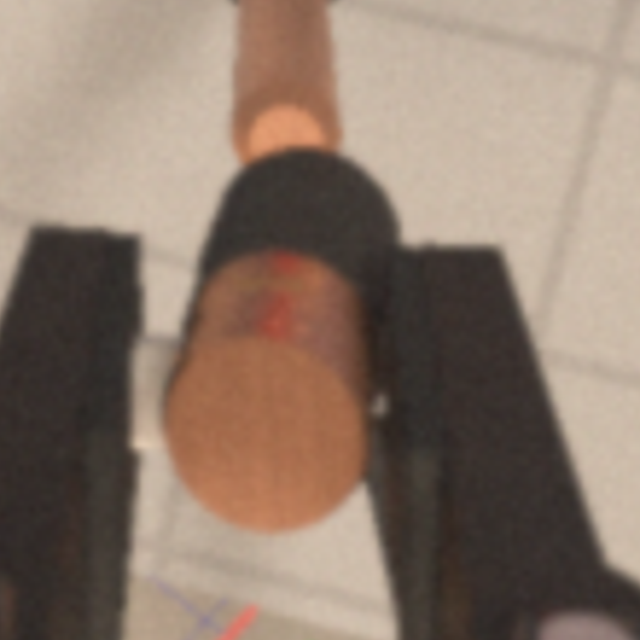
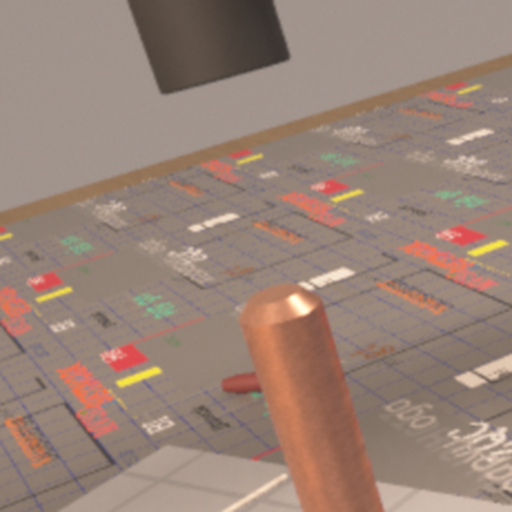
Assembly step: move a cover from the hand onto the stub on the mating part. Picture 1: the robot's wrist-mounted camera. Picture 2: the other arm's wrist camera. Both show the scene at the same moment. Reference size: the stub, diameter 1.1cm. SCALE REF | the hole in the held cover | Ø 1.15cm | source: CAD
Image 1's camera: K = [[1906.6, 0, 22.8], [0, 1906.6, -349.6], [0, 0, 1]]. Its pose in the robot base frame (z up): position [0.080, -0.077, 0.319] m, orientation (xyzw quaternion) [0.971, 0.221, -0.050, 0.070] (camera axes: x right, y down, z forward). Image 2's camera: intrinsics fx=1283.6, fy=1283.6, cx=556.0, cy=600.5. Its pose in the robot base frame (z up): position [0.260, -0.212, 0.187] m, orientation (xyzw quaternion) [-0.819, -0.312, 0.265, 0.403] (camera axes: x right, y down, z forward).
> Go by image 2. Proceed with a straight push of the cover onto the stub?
Not yet. Swing the cover's back end 6.9° toward the camera, pivoting on its leading end. Move the cover 2.2 mm left. Then guide it straight on.
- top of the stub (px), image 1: (286,141)
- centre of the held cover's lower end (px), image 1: (307,237)
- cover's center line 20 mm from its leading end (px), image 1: (286,328)
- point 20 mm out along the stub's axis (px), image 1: (288,225)
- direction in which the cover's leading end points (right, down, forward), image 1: [0.22, -0.03, 0.97]
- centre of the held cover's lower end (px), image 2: (226,77)
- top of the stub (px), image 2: (275,293)
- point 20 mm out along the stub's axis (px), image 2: (224,134)
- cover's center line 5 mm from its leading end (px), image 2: (211,32)
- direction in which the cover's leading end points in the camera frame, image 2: [0.24, 0.87, 0.43]
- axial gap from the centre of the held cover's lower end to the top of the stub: 26.0 mm
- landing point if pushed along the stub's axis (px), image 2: (291,288)
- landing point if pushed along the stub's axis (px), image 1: (302,126)
